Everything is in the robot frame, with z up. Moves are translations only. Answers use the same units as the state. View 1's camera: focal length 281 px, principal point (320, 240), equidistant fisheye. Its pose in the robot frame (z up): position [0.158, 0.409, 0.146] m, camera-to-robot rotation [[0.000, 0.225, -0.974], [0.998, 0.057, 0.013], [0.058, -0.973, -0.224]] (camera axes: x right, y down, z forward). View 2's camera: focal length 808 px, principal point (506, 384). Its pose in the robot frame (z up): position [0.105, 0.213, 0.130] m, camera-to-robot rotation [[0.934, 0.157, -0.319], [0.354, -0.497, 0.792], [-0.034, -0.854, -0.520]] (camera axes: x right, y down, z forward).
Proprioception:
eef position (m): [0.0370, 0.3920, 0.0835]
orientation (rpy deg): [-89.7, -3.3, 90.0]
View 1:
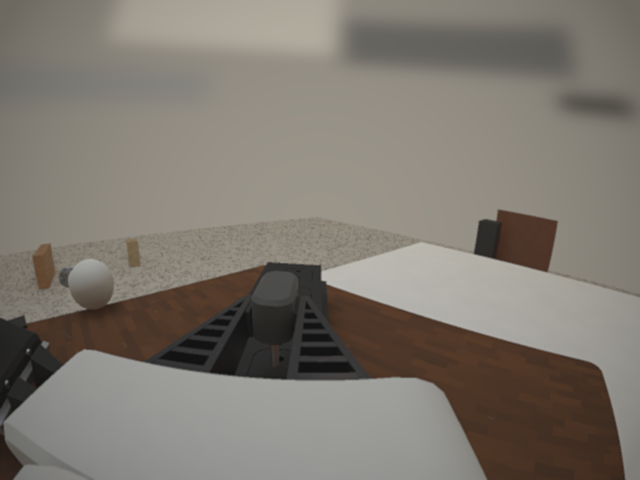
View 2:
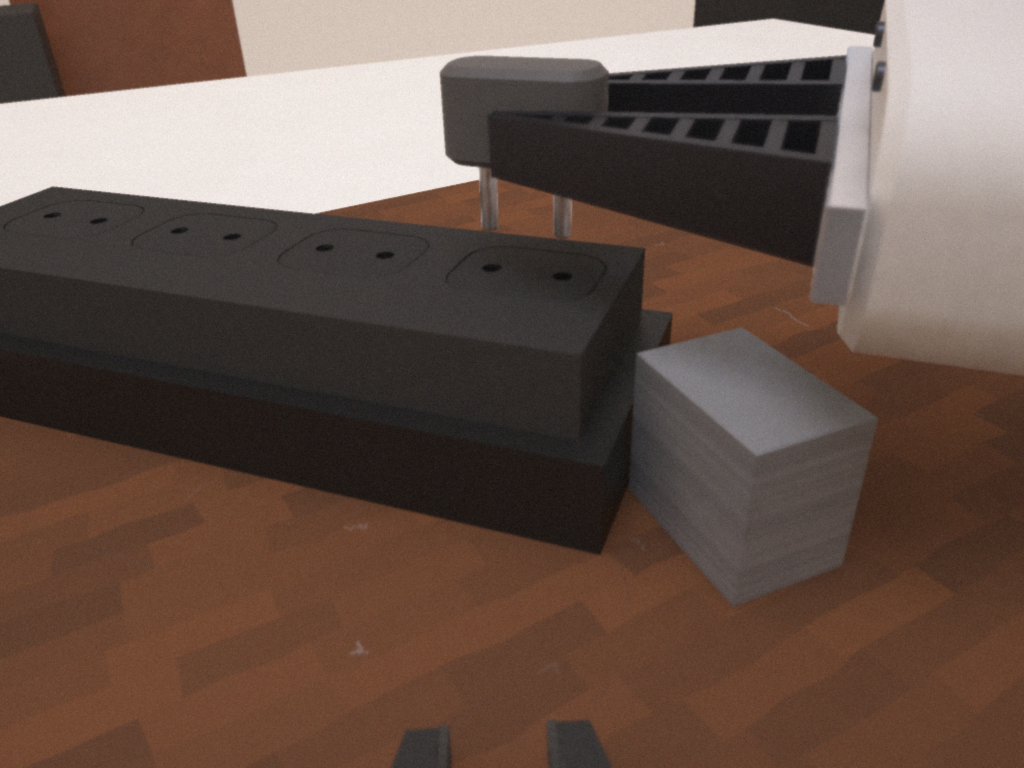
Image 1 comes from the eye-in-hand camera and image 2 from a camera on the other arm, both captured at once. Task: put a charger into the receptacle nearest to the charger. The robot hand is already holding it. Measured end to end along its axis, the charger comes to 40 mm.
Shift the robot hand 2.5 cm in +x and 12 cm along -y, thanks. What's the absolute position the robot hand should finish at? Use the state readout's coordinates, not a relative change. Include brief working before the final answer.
Now at [0.0370, 0.3920, 0.0835]
Move by [0.0250, -0.1200, 0.0000]
x: 0.0370 + 0.0250 = 0.0620
y: 0.3920 - 0.1200 = 0.2720
z: 0.0835 + 0.0000 = 0.0835
Answer: [0.0620, 0.2720, 0.0835]

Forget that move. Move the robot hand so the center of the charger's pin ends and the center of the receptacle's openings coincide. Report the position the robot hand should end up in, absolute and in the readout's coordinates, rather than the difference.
[0.0370, 0.3920, 0.0728]
